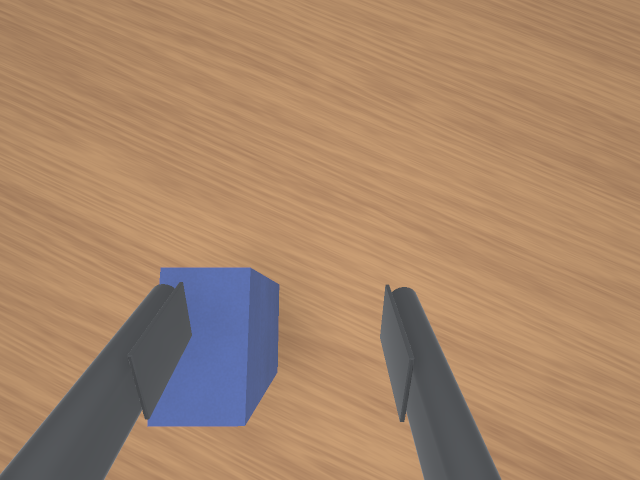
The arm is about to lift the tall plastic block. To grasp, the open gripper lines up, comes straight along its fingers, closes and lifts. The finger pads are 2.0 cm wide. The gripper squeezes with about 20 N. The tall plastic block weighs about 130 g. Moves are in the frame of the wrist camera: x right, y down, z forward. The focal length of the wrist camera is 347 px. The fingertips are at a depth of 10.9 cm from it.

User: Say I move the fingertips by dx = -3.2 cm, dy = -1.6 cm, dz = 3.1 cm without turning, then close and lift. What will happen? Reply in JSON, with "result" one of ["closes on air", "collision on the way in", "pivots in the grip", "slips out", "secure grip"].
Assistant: {"result": "secure grip"}

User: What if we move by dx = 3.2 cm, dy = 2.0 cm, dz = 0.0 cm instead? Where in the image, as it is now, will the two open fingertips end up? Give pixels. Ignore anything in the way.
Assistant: (288, 372) and (482, 374)

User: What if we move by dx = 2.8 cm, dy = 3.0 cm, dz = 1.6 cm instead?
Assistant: (282, 384) and (452, 386)

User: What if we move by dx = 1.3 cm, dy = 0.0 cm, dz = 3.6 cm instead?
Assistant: (251, 292) and (397, 293)

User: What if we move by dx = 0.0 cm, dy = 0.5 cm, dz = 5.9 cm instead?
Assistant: (234, 296) and (360, 297)
